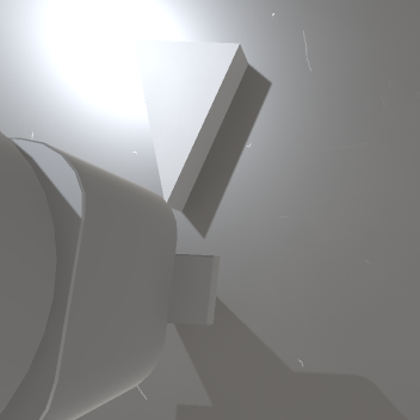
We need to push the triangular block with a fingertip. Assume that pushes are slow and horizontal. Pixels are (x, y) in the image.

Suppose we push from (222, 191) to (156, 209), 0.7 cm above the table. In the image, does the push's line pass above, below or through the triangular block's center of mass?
Below it

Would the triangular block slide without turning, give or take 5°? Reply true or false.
false
